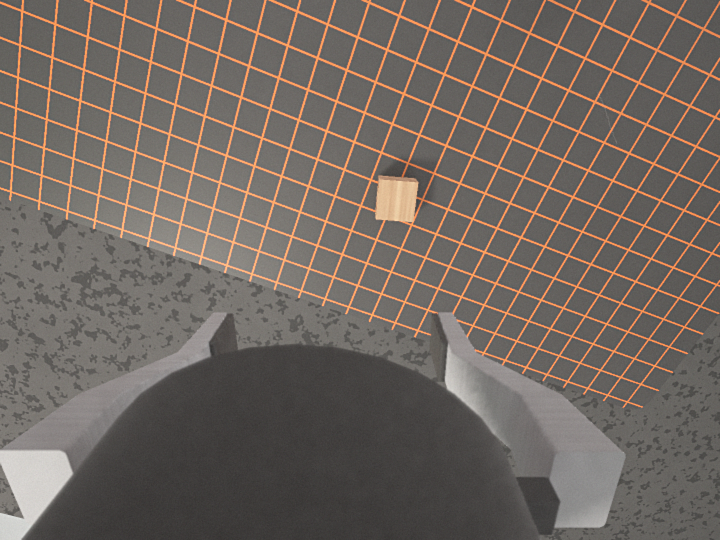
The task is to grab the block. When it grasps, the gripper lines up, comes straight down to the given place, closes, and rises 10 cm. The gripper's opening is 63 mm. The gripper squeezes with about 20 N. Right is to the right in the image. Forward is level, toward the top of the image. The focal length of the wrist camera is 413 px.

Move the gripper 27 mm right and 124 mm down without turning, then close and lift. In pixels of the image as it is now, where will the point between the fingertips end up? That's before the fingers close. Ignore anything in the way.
[392, 226]

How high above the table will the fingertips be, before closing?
4 mm

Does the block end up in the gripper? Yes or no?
No

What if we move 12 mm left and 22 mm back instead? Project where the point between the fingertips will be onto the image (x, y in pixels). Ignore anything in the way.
[298, 386]

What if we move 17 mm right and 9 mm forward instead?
[386, 305]
